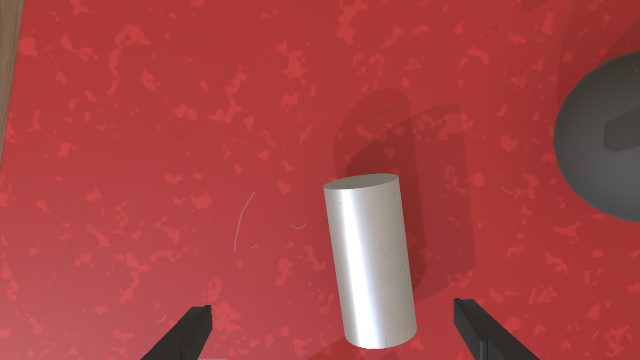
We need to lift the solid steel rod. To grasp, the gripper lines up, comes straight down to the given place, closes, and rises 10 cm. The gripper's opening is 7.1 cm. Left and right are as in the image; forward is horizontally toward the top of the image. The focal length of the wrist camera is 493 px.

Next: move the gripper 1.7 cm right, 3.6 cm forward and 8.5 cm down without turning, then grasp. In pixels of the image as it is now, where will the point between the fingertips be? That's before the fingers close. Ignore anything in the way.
[367, 159]

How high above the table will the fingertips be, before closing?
1.3 cm

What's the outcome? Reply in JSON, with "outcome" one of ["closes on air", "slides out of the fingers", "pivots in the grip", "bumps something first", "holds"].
{"outcome": "closes on air"}

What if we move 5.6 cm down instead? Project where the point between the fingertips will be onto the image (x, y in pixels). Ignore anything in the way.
[329, 254]

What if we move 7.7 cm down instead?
[329, 240]

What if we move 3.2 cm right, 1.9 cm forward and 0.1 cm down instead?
[441, 249]

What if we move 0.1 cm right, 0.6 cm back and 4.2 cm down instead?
[333, 280]

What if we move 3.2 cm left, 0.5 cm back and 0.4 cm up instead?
[221, 333]

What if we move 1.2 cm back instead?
[332, 350]

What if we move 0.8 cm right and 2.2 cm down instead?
[355, 285]
